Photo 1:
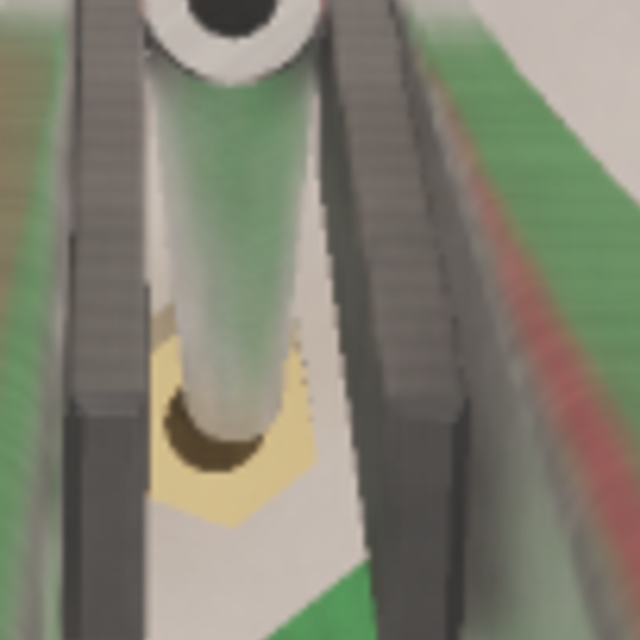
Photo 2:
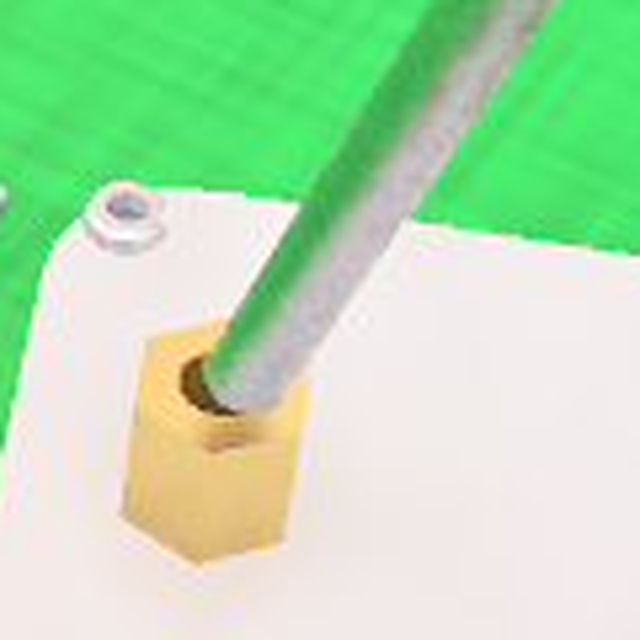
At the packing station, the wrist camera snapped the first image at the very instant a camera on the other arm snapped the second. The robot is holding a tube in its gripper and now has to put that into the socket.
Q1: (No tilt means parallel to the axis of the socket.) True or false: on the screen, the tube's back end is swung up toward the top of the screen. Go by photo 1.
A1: True
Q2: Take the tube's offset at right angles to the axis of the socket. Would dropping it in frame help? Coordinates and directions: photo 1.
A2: Yes
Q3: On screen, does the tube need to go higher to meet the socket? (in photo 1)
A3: No
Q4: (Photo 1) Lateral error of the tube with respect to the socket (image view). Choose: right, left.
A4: Right
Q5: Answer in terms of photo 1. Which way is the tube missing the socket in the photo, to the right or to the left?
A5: It's missing it to the right.
